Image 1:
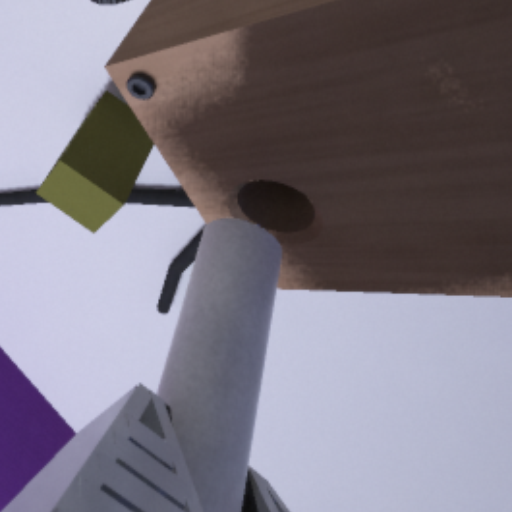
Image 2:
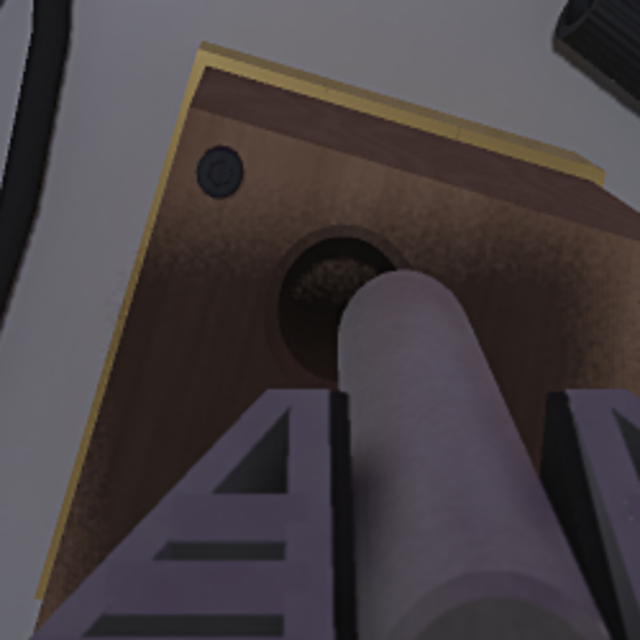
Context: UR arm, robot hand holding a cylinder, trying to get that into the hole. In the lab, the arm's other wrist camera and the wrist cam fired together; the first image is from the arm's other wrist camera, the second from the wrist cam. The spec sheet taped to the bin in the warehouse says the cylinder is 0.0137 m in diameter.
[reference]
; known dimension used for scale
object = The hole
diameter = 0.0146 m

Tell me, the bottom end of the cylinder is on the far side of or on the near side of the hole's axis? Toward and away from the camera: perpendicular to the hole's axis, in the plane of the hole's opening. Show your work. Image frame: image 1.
Image 1: tip at (242, 239), hole at (273, 213)
Image 2: tip at (404, 343), hole at (343, 312)
Let g be the gap along the axis, d the offset away from image 1's camera, and s the offset to the right in image 1
s ≈ -4.1 mm
In image 1 it looks 5.9 mm out along the axis: 0.78 g + 0.62 d + 0.01 s = 5.9
In image 2 it looks 4.2 mm out along the axis: 0.3 g - 0.86 d + 0.42 s = 4.2
Solving: g = 10.2 mm, d = -3.3 mm
Answer: Near side
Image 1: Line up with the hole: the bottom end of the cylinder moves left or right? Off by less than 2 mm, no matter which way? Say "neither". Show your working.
Tip at (242, 239), hole at (273, 213)
Gap along the axis ≈ 10.4 mm
Pushed straight in, it lands at (254, 195)
Its miss has a component of 22.9 px left
Scale that way ≈ 5.56 px/mm
Offset = 22.9 / 5.56 = 4.1 mm
Answer: Right
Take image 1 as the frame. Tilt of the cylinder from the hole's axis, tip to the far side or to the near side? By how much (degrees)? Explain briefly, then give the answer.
If it were straight, the cylinder would be seen about 55° from end-on
It's seen about 58° from end-on
Its tail end leans 58 - 55 = 3° to the far side, so its tip points to the near side
Answer: Near side, 3°
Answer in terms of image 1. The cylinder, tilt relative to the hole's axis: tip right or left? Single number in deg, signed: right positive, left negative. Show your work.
Tip at (242, 239)
30 mm back along its center line: (200, 426)
If it were straight, that would be at (194, 419)
The difference has a component of 7.4 px right
At about 7.86 px/mm, that's 7.4 / 7.86 = 0.9 mm
Its tail end leans asin(0.9 / 30) = 2° that way, so its tip points left
Answer: -2
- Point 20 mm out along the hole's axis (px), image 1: (252, 307)
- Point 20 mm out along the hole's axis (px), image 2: (362, 386)
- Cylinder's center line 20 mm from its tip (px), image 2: (425, 427)
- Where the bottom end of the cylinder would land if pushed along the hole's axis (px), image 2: (391, 309)
